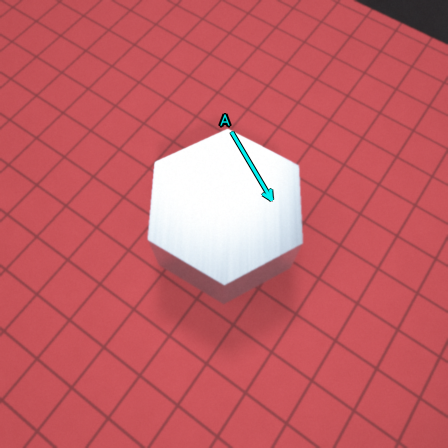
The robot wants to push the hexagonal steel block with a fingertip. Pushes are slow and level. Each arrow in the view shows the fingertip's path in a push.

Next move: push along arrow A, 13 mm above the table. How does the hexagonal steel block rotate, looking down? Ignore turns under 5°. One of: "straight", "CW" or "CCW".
CW
